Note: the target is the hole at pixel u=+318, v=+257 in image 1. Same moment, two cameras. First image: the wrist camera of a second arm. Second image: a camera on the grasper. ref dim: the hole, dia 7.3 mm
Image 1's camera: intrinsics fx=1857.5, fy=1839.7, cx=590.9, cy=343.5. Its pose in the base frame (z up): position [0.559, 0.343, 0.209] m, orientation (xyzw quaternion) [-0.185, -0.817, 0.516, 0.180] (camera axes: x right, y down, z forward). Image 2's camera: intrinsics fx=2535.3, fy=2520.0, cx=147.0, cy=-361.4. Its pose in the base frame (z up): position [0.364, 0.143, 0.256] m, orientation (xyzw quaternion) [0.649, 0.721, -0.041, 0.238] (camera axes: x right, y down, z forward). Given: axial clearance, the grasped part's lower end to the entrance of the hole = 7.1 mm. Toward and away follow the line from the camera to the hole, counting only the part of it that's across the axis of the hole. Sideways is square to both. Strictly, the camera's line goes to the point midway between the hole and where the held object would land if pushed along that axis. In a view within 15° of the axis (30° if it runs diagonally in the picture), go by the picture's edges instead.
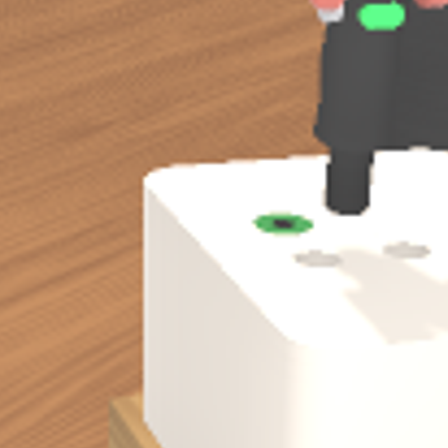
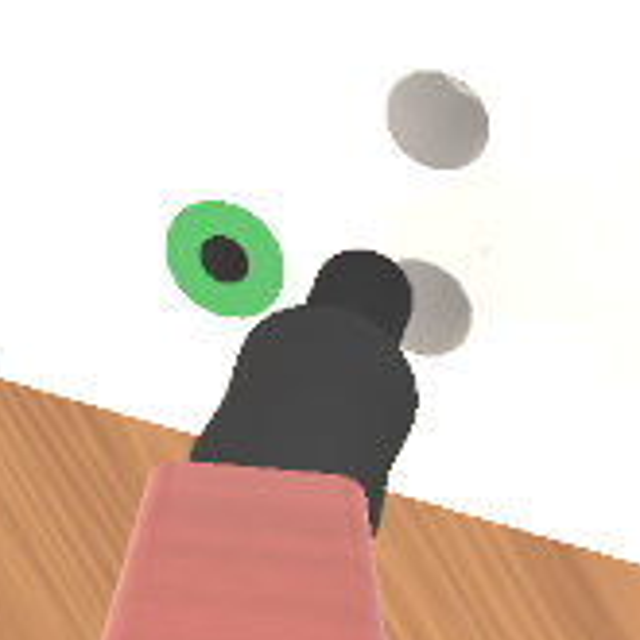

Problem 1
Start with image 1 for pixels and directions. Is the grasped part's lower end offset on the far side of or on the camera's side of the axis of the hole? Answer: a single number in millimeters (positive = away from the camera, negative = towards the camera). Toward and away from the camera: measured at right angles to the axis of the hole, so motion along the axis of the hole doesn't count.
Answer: +3.6
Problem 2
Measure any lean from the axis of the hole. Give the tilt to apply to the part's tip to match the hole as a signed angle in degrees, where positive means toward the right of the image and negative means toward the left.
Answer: +2°
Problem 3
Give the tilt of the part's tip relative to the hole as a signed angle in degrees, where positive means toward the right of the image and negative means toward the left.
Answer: -2°
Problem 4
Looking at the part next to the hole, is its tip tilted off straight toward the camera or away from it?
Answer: Its tip is tilted off away from the camera.
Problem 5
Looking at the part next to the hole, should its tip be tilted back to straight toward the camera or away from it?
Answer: Its tip should be tilted back toward the camera.
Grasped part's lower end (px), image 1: (345, 206)
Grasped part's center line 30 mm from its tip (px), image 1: (364, 19)
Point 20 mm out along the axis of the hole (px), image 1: (324, 130)
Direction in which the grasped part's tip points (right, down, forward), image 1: [-0.16, 0.86, 0.49]
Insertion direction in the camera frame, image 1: [-0.10, 0.91, 0.40]
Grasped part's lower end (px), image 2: (365, 291)
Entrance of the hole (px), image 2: (419, 310)
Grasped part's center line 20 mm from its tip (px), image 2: (294, 462)
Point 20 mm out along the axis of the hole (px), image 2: (321, 466)
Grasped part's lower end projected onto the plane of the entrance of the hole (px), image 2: (398, 242)
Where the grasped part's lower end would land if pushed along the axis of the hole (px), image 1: (343, 250)
